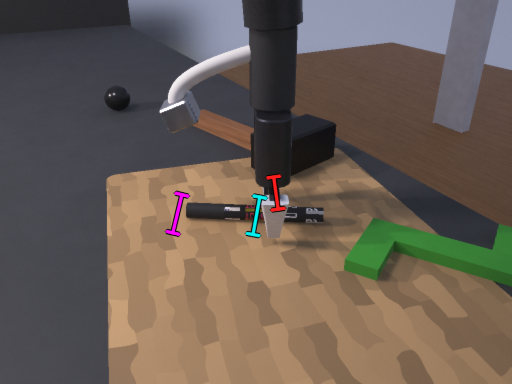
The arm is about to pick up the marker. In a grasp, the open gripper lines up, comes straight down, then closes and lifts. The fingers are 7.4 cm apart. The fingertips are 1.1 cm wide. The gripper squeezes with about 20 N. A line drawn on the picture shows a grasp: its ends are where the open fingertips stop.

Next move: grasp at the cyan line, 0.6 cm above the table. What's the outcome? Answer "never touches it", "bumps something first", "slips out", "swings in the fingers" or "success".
success
